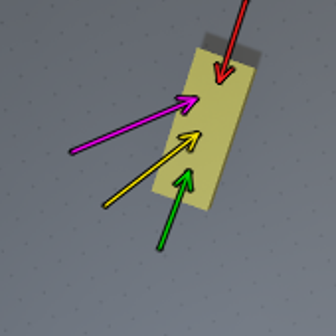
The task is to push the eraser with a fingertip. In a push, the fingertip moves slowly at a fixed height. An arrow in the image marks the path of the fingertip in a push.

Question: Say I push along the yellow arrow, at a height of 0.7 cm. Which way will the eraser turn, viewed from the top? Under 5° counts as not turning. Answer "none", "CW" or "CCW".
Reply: CCW
